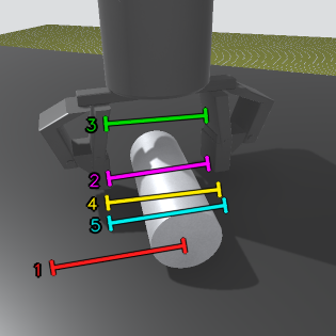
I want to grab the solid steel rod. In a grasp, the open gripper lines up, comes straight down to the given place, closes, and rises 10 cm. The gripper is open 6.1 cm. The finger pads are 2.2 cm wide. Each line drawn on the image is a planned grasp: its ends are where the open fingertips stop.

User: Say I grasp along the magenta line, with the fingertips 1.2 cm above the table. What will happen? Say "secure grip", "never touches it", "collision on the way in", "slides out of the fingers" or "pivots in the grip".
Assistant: secure grip
